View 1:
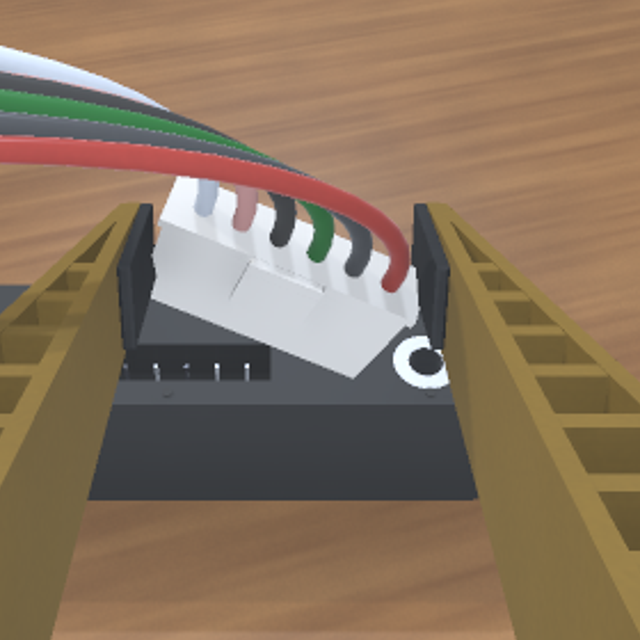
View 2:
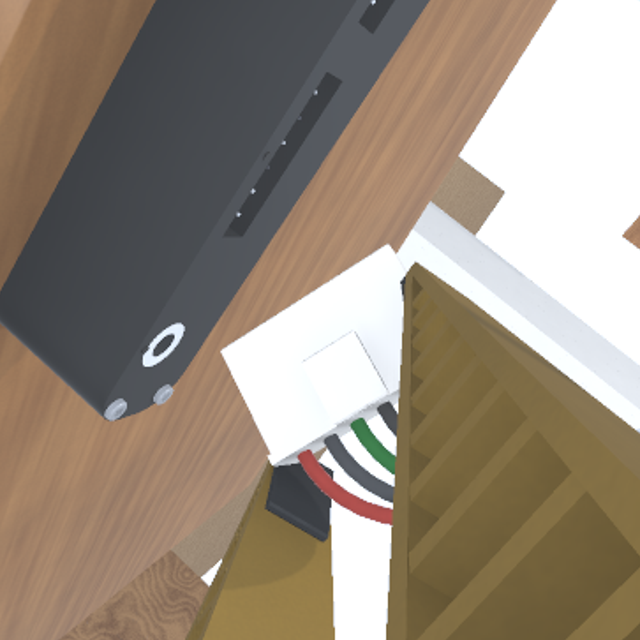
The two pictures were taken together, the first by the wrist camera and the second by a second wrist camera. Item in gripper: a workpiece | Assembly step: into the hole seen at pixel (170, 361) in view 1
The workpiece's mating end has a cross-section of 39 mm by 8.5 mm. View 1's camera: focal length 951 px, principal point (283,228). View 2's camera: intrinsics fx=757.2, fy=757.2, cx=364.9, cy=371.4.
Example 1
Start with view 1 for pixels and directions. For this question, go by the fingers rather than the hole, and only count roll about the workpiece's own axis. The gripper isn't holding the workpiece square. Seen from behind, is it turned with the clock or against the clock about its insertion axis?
It's turned with the clock.
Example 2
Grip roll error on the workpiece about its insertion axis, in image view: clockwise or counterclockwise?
clockwise
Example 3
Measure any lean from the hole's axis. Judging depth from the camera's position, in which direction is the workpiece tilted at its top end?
Toward the camera's position
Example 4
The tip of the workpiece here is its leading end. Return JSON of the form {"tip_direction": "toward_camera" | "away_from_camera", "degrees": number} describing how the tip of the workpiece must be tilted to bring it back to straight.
{"tip_direction": "toward_camera", "degrees": 16.9}
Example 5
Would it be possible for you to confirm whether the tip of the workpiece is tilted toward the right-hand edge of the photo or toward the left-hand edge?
It is tilted toward the left-hand edge.
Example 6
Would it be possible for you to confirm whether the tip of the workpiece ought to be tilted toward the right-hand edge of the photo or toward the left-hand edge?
It ought to be tilted toward the right-hand edge.
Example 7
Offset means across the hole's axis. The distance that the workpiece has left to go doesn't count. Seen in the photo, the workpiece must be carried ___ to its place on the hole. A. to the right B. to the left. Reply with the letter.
B
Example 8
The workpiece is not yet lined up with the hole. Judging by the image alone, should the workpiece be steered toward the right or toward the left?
Toward the left
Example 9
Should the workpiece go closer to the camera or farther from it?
Farther
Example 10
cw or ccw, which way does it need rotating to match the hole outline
ccw
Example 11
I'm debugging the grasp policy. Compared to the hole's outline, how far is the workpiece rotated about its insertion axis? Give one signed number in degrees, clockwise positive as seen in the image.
14.2°
